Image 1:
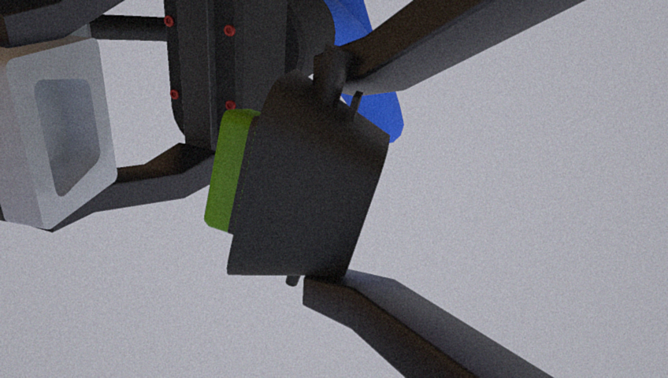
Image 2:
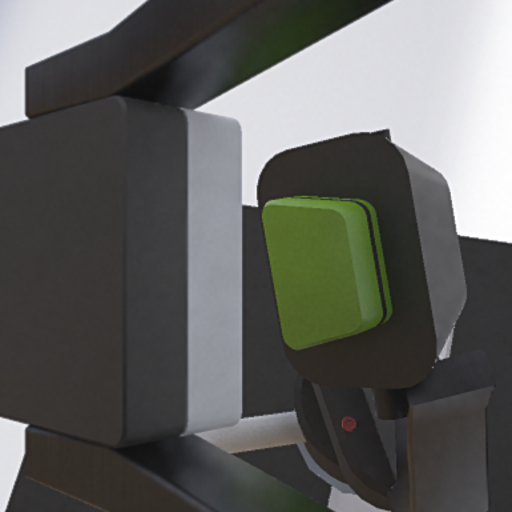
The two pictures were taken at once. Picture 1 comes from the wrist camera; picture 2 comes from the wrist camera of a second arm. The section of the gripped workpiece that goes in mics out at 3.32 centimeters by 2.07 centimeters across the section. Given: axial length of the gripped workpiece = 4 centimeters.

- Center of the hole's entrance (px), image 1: (72, 131)
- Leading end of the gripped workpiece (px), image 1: (226, 159)
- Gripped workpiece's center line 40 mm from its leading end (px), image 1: (367, 205)
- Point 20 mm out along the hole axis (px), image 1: (137, 142)
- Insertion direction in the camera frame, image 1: [-0.98, -0.16, 0.10]
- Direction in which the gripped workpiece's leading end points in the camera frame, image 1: [-0.95, -0.31, 0.03]
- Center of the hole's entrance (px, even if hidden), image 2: (159, 271)
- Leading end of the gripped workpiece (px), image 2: (311, 273)
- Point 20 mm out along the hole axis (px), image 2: (236, 271)
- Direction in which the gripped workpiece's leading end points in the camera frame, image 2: [-0.77, 0.17, -0.62]
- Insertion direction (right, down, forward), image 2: [-0.78, 0.00, -0.62]
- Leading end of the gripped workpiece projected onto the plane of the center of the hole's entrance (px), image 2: (149, 273)
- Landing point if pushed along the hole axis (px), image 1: (66, 133)
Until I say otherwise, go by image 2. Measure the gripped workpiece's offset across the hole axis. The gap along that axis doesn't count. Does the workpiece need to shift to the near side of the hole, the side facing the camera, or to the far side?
near
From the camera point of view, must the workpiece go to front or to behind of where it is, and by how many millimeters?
To front, 2.5 mm
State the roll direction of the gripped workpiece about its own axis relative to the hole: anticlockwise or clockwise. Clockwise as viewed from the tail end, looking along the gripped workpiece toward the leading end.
Clockwise
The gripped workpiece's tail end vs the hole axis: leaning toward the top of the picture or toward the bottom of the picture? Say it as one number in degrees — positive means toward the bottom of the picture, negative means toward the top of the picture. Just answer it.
-10
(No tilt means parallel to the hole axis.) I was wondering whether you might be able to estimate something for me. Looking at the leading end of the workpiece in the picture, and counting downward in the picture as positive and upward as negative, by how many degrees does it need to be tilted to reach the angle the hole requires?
-10°
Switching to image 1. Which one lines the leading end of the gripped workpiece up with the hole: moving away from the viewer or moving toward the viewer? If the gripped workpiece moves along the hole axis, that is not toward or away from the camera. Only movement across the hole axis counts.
Away
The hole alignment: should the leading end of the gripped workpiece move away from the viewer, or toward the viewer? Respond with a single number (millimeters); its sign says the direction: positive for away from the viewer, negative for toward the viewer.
2.4
